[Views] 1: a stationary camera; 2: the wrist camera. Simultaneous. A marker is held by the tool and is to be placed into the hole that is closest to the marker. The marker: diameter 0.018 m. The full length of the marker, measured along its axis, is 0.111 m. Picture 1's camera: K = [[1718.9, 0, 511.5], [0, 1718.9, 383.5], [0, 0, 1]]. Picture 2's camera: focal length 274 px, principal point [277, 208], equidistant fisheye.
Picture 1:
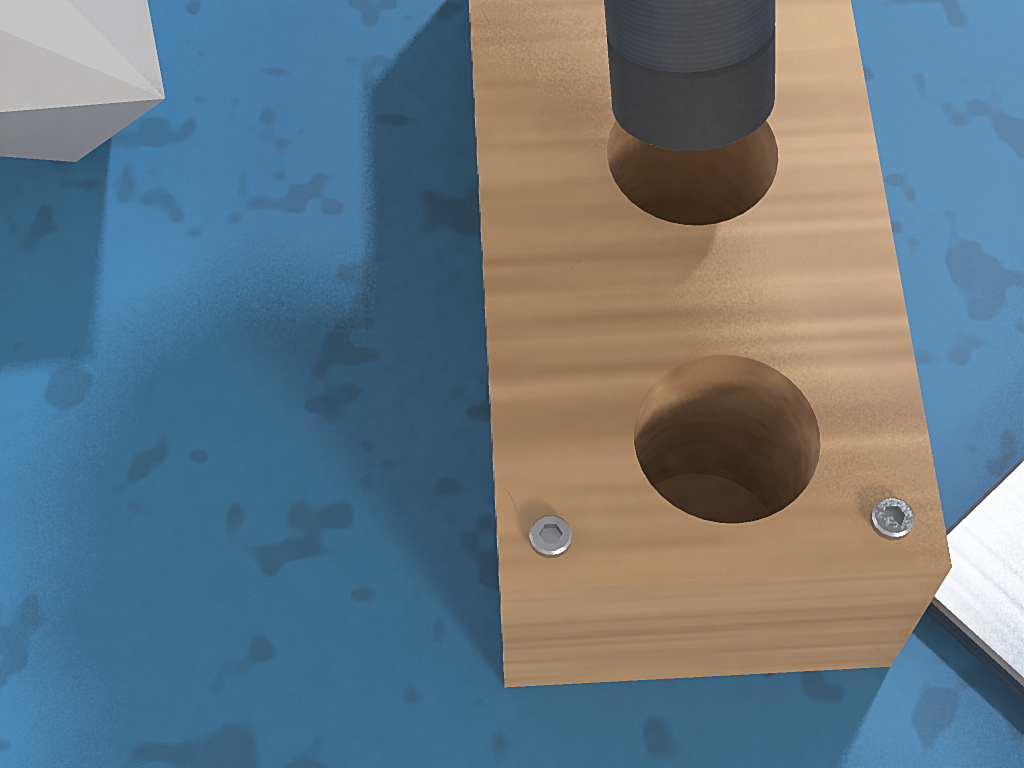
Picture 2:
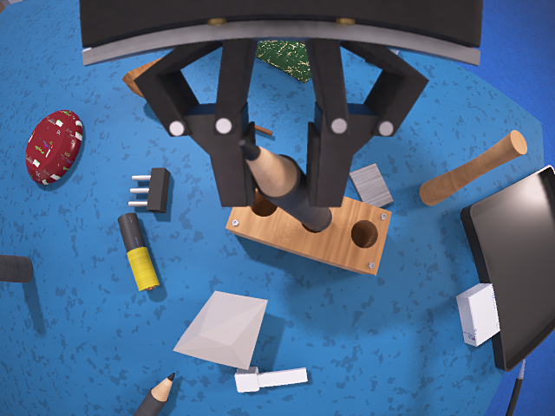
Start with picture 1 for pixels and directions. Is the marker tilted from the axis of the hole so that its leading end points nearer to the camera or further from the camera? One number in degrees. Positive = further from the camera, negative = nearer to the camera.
-17
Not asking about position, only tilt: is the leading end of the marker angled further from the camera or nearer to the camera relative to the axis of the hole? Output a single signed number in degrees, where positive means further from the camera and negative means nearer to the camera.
-17
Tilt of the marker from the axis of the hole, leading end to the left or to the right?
right
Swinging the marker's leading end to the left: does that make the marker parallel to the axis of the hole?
yes
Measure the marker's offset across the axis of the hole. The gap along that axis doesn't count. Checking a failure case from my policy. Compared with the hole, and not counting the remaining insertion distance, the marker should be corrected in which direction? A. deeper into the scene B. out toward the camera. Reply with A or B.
A
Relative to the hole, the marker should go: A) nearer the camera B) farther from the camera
B
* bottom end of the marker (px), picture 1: [693, 106]
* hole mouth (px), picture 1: [692, 152]
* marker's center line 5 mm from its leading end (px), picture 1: [691, 69]
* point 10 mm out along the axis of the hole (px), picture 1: [700, 101]
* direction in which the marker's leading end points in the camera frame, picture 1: [0.10, 0.70, 0.71]
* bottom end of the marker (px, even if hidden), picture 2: [318, 217]
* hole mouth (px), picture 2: [314, 218]
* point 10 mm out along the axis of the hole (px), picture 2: [316, 215]
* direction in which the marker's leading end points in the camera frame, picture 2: [0.33, 0.22, 0.92]
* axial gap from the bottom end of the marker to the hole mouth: 11 mm
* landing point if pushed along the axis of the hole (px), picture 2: [316, 220]
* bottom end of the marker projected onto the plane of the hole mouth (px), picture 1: [685, 163]
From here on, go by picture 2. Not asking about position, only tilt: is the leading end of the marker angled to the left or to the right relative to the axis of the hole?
right
